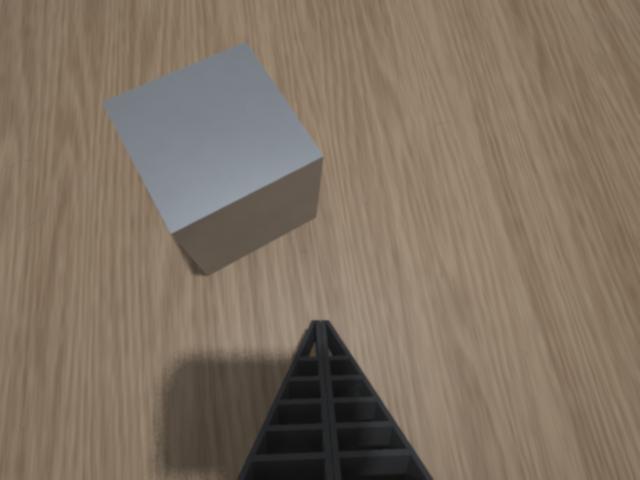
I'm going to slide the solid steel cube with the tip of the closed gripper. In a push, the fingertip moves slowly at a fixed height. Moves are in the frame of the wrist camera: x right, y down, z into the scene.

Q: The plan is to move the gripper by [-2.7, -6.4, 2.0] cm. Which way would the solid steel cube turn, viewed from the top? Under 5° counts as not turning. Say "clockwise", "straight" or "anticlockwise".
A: anticlockwise

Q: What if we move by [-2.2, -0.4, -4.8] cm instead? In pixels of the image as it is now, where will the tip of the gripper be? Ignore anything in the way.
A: [230, 355]
